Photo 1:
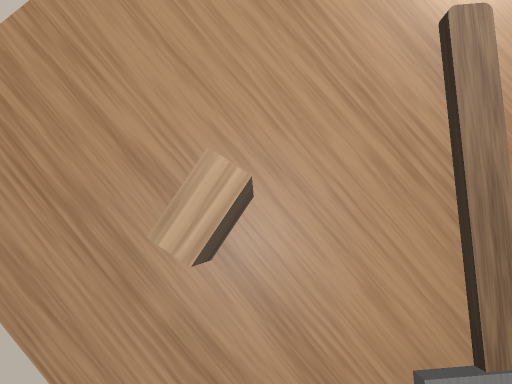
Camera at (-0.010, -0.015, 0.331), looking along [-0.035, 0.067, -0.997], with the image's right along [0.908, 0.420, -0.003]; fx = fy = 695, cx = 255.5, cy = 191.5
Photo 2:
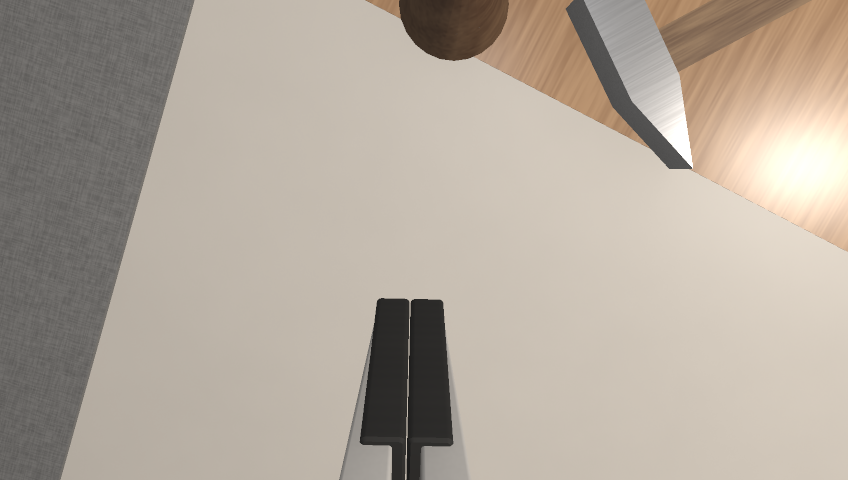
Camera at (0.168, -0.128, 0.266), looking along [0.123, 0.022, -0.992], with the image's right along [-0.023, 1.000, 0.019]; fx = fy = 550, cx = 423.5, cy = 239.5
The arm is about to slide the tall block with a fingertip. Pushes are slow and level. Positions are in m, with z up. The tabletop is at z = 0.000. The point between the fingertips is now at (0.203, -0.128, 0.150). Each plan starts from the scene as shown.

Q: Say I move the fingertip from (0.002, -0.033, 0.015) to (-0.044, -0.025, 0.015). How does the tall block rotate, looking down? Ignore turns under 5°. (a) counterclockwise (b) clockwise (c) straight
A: b

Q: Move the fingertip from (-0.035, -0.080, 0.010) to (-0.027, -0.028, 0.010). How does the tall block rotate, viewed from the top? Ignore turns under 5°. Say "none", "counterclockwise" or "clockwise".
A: counterclockwise

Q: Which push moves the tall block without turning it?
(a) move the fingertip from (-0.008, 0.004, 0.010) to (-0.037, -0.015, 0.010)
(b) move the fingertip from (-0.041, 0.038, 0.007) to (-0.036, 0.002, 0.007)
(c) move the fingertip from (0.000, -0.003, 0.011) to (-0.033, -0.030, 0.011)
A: (b)
